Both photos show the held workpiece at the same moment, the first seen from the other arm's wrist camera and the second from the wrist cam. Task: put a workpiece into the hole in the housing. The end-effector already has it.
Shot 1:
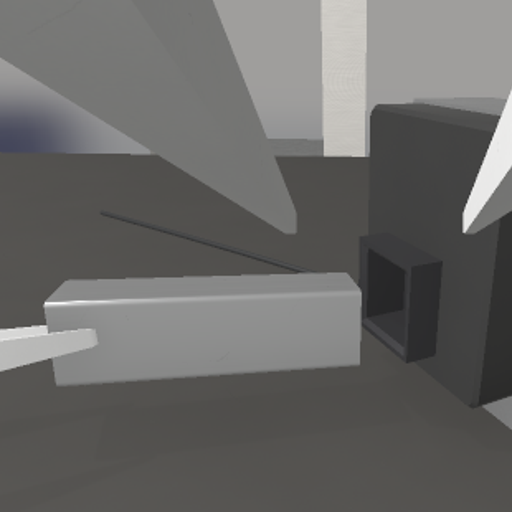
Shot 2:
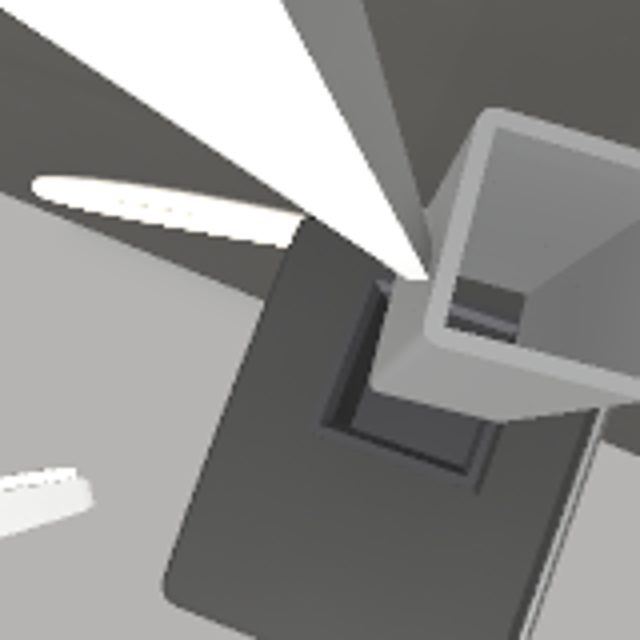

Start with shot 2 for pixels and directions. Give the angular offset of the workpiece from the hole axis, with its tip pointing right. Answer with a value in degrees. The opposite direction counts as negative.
-14
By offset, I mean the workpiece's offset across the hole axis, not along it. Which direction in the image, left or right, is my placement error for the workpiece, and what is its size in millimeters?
Right, 8.5 mm
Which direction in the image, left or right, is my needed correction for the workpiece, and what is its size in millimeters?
Left, 8.5 mm
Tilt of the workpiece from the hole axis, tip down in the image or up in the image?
Up
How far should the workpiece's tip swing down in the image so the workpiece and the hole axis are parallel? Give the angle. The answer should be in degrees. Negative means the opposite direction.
7
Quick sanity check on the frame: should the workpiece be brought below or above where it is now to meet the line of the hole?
Below
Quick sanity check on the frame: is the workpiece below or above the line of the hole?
Above
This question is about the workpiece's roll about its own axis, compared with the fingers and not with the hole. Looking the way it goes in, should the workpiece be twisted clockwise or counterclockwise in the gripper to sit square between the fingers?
It should be twisted counterclockwise in the gripper.
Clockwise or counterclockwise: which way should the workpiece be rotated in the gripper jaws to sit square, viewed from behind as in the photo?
Counterclockwise
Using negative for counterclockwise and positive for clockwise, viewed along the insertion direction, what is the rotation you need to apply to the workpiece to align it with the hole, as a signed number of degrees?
+6°
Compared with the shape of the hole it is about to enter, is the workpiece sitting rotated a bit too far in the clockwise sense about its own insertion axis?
No
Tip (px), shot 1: (352, 317)
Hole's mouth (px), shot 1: (382, 298)
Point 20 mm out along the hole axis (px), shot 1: (335, 307)
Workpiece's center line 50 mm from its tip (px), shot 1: (220, 323)
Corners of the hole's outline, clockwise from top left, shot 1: (363, 248), (404, 273), (401, 349), (362, 318)
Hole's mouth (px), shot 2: (420, 375)
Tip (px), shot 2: (454, 336)
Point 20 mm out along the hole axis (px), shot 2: (406, 356)
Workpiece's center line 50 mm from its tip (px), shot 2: (495, 307)
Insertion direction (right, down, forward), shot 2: [0.02, 0.14, 0.99]
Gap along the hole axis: 9.7 mm
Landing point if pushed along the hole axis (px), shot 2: (459, 347)
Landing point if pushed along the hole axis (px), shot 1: (374, 312)
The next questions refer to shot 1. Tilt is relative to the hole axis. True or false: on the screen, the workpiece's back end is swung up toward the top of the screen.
True
